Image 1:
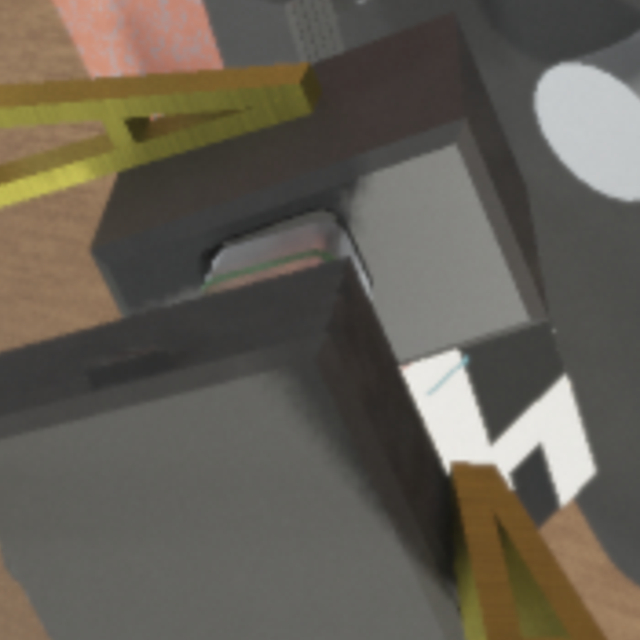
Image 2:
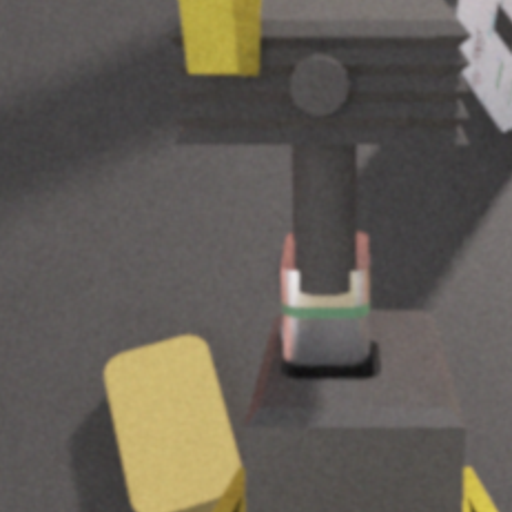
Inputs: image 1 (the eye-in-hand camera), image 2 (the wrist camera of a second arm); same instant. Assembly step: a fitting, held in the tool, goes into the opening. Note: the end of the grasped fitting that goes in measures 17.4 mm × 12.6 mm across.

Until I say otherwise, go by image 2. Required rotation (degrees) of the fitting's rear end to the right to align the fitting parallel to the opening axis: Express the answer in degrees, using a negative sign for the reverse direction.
0
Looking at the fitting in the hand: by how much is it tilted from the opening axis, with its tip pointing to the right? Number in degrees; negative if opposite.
0
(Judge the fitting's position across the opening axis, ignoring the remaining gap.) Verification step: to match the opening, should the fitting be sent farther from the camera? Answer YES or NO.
NO
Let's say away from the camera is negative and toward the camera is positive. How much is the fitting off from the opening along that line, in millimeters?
-1.6 mm
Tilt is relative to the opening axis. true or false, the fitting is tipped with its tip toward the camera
false
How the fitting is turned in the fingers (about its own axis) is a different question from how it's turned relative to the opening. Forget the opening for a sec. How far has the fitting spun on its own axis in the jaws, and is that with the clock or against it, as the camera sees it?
26 degrees against the clock
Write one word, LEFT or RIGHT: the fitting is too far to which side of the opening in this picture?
LEFT
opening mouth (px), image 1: [285, 275]
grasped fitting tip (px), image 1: [293, 275]
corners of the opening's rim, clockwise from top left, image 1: [198, 254], [332, 207], [373, 297], [240, 341]
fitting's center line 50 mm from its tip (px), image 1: [201, 546]
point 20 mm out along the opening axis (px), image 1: [274, 361]
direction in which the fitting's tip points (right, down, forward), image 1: [0.22, -0.38, 0.90]
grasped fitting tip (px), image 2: [327, 340]
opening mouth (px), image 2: [331, 357]
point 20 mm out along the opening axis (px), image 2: [331, 229]
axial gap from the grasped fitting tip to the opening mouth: 2.2 mm
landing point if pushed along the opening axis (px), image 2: [327, 354]
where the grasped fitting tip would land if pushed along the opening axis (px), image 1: [294, 266]
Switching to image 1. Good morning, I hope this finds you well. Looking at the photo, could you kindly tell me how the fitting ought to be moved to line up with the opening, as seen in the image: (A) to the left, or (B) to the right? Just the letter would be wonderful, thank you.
A
